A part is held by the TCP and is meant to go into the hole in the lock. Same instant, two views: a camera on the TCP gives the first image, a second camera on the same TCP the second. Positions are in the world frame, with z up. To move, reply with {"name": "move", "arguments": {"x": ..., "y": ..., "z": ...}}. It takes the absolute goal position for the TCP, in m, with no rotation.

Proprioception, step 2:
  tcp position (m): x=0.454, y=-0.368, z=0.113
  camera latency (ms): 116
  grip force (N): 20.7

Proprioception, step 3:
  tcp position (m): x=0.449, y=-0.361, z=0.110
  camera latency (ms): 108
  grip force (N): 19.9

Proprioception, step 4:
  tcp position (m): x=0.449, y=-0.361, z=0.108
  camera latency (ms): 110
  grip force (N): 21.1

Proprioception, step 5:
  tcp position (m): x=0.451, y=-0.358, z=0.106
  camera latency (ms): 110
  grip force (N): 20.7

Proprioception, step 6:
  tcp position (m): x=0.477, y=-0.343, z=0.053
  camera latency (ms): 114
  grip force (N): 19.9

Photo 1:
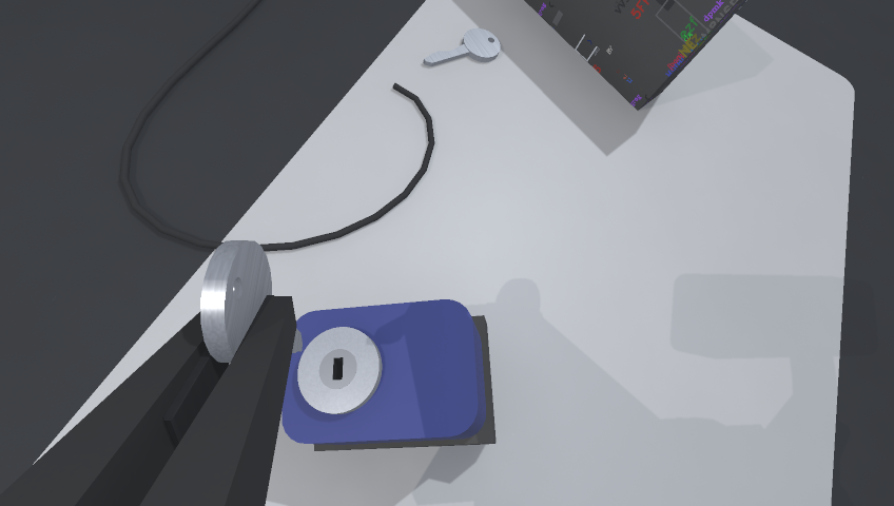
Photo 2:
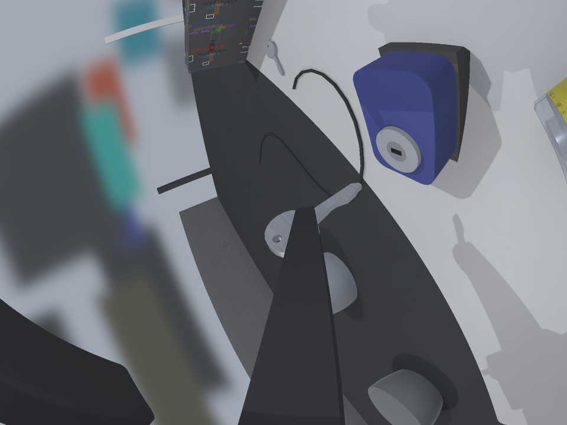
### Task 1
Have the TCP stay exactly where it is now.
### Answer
{"name": "move", "arguments": {"x": 0.477, "y": -0.343, "z": 0.053}}
